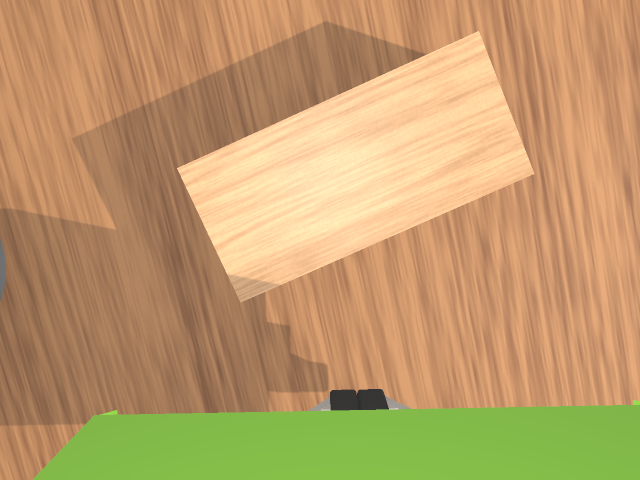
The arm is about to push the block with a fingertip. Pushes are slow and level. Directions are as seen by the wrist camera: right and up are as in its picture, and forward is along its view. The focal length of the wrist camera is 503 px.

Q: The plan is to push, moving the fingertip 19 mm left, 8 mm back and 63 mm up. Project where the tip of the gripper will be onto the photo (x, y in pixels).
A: (292, 190)

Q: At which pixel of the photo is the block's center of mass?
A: (351, 171)

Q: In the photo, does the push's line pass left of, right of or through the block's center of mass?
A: Left of it

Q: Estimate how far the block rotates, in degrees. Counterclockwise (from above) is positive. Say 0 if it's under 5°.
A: -29
